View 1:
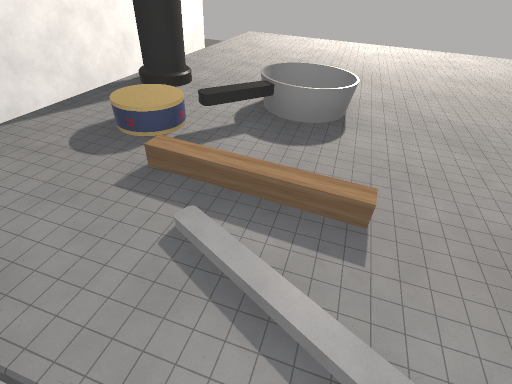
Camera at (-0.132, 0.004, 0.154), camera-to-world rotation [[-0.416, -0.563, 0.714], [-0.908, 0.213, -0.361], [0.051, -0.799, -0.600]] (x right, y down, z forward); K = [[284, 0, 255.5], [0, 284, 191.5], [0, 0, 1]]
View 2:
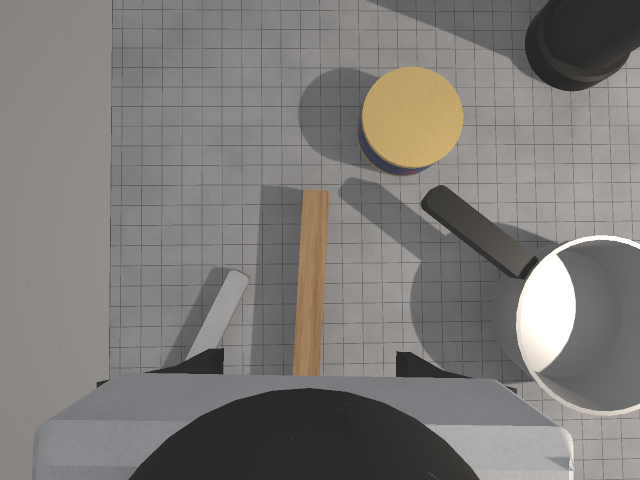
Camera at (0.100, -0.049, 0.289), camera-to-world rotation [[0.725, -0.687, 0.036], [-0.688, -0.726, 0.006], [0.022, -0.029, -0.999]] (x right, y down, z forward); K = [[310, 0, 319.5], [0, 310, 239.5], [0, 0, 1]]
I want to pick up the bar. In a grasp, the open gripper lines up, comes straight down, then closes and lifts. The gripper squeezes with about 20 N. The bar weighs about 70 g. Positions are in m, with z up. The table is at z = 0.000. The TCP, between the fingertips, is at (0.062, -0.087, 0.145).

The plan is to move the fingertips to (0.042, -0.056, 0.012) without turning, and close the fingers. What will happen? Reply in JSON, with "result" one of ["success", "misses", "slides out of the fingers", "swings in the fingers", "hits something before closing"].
{"result": "hits something before closing"}
